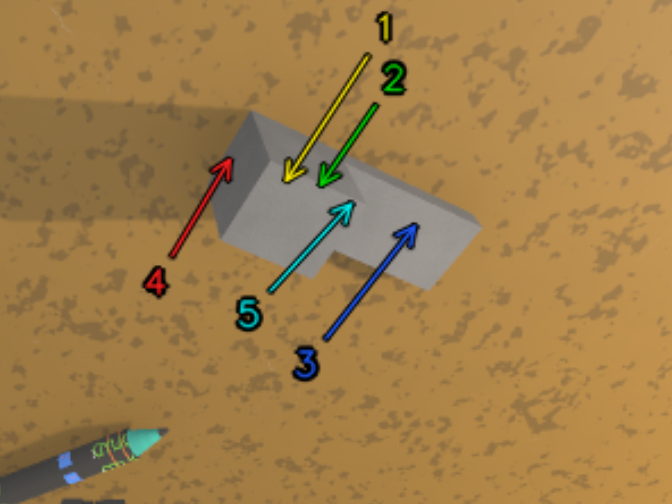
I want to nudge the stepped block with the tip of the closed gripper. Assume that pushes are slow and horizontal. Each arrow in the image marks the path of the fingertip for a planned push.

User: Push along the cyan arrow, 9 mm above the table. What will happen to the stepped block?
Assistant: It slides, and turns counterclockwise by about 30° (seen from above).
